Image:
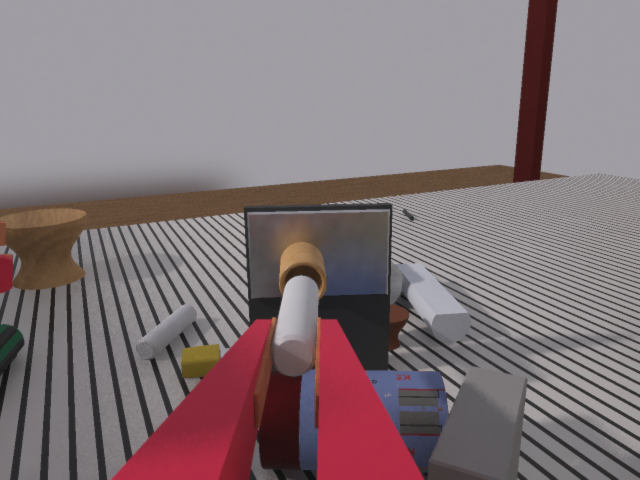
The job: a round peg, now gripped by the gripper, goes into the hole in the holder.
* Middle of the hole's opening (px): [303, 284]
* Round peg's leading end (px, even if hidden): [301, 290]
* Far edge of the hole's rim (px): [304, 301]
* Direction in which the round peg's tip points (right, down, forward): [0.00, -0.24, 0.97]
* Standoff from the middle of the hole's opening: 27.0 mm
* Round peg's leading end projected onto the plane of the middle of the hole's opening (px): [300, 264]
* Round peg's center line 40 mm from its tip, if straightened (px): [304, 350]
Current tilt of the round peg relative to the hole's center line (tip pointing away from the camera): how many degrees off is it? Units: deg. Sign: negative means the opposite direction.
1.7
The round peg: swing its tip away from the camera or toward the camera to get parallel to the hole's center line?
Toward
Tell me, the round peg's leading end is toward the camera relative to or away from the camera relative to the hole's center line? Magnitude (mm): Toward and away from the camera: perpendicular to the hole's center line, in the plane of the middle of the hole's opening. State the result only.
Toward, 8.1 mm
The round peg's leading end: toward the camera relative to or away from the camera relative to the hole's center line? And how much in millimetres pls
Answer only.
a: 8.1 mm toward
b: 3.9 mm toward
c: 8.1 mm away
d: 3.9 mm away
a
